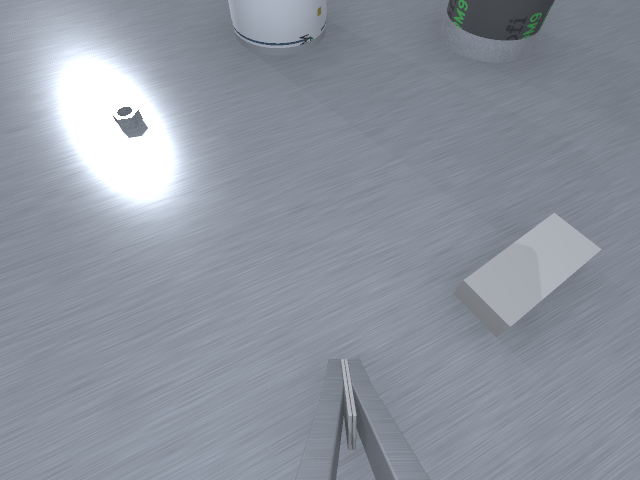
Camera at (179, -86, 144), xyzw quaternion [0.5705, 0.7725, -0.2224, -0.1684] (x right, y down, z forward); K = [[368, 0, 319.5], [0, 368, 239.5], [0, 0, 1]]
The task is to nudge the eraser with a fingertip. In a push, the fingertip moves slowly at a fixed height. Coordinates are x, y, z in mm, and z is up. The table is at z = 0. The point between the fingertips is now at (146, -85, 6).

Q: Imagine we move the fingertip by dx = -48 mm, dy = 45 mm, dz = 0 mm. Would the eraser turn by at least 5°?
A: No
